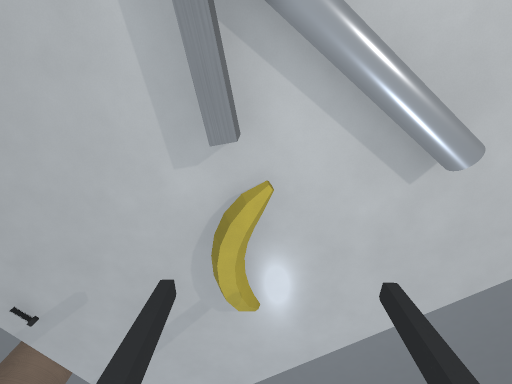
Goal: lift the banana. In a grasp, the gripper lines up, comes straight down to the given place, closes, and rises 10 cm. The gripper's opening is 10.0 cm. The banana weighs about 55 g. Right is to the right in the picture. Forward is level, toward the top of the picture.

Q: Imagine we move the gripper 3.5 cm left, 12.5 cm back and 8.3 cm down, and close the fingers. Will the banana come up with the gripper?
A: No.

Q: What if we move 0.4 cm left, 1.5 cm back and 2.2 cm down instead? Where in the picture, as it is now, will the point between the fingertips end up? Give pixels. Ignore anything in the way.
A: [266, 278]

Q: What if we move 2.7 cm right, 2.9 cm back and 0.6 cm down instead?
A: [323, 319]

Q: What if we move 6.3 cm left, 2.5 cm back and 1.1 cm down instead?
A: [164, 305]

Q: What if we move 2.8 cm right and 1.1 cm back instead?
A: [332, 304]
